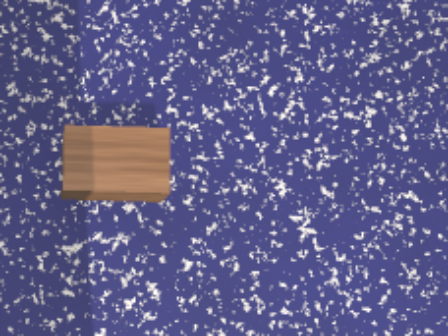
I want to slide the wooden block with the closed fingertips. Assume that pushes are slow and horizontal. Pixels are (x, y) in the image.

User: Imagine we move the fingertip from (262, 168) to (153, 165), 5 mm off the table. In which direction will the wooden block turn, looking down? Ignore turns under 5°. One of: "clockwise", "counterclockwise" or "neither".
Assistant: neither

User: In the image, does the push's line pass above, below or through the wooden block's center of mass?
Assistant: Through it

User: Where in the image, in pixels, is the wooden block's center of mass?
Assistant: (114, 164)

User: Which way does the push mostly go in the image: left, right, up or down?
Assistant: left
